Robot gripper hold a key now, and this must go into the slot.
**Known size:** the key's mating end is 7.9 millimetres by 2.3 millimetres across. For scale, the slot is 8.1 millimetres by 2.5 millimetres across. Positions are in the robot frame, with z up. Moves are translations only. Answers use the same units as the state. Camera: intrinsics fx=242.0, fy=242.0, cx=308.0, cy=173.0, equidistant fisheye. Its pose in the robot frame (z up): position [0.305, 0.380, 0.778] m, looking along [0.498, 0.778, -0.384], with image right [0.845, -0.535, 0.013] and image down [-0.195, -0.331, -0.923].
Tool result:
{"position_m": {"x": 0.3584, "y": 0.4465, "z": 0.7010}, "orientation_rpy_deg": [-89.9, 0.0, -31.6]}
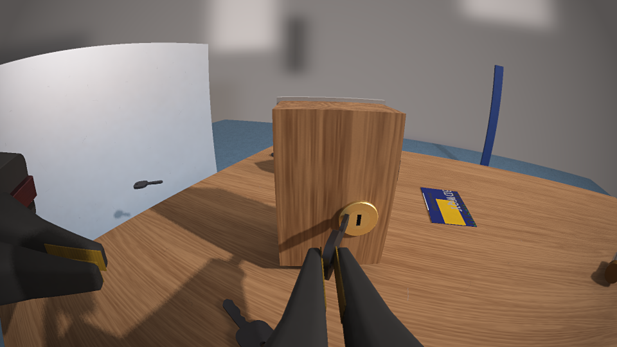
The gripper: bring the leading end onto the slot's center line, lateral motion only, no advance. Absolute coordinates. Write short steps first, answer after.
Now at {"x": 0.3584, "y": 0.4465, "z": 0.7010}
Move by {"x": 0.0063, "y": -0.0039, "z": -0.0031}
x: 0.3584 + 0.0063 = 0.3647
y: 0.4465 - 0.0039 = 0.4426
z: 0.7010 - 0.0031 = 0.6979
Final answer: {"x": 0.3647, "y": 0.4426, "z": 0.6979}
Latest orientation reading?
[-89.9, 0.0, -31.6]
